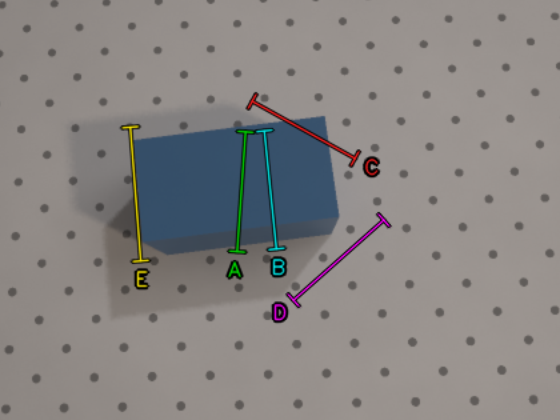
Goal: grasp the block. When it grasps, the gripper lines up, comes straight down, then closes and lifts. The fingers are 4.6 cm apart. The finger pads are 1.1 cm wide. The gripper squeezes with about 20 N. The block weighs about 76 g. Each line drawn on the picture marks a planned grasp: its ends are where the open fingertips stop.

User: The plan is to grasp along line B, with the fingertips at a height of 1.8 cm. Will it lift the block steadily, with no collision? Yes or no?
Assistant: Yes
